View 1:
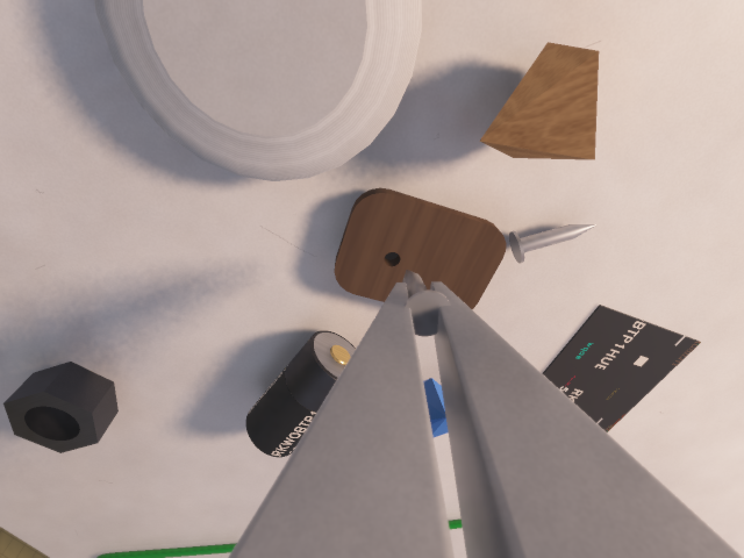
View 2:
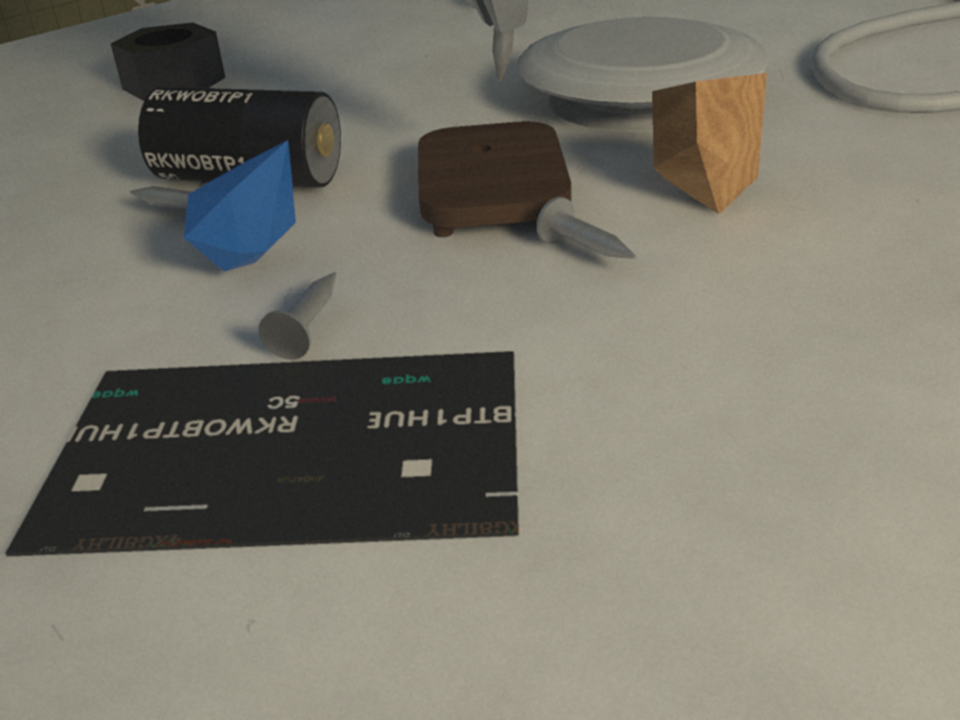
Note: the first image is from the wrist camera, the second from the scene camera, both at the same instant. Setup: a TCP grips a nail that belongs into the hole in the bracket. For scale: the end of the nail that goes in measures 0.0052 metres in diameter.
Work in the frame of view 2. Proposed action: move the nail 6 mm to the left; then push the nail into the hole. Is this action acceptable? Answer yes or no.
No. Tilt the nail's tail end 7° to the left, pivoting on its leading end. Then make that move, and push it straight in.

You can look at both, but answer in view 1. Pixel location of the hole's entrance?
[392, 259]

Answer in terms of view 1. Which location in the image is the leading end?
[407, 270]

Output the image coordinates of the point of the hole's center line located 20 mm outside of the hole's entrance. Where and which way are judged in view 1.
[398, 290]

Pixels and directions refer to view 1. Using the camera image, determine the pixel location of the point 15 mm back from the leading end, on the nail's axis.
[417, 292]

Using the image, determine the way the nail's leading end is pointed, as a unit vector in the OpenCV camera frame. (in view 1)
[-0.07, -0.39, 0.92]

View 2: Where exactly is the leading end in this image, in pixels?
[499, 81]

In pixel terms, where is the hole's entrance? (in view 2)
[481, 148]

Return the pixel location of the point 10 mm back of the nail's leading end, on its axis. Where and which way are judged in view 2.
[502, 43]

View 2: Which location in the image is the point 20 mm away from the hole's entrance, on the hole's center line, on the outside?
[476, 76]

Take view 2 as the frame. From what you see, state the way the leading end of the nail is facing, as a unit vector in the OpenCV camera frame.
[-0.06, 0.84, 0.55]

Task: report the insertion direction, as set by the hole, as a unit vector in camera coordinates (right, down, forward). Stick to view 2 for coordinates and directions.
[0.07, 0.83, 0.55]

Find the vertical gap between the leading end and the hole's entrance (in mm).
18

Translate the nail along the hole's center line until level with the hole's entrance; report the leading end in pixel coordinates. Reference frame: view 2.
[503, 147]

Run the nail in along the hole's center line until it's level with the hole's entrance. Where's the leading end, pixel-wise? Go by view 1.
[400, 244]
